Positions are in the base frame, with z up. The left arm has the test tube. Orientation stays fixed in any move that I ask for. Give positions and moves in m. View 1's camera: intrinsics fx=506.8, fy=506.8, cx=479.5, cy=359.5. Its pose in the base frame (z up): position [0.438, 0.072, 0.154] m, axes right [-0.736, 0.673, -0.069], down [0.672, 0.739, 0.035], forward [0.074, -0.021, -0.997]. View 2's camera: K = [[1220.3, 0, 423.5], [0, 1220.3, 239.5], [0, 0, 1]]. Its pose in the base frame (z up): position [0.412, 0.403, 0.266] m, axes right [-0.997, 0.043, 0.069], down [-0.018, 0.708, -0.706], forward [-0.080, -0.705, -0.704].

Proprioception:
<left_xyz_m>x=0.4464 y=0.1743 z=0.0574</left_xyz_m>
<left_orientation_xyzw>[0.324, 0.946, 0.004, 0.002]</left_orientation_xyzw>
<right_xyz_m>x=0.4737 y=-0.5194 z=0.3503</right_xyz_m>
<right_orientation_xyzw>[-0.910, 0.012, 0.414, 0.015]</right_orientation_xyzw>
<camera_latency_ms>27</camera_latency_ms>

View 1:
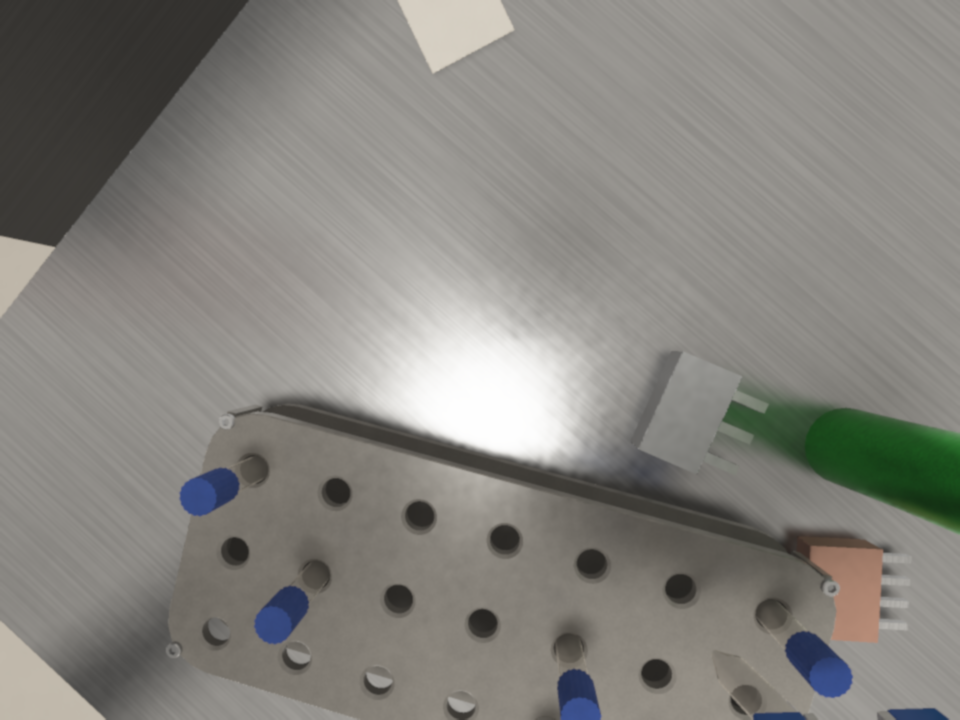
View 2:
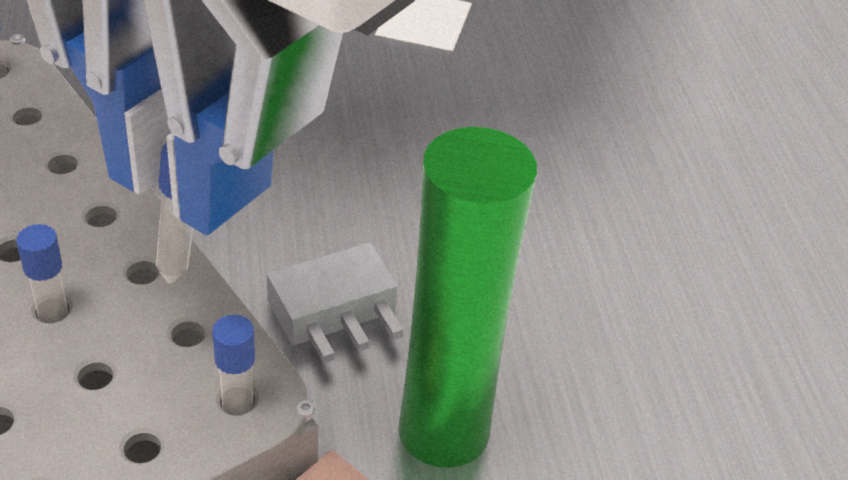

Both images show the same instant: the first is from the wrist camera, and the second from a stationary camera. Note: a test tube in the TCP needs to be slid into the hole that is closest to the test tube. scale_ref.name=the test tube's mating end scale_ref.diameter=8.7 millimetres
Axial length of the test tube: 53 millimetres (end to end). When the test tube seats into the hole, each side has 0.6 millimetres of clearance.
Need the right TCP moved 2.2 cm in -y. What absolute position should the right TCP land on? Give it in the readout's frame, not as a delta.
x=0.4737 y=-0.5414 z=0.3503

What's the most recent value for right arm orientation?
[-0.910, 0.012, 0.414, 0.015]

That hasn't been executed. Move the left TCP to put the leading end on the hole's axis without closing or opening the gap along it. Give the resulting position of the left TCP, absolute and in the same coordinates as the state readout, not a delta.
x=0.4437 y=0.1707 z=0.0574
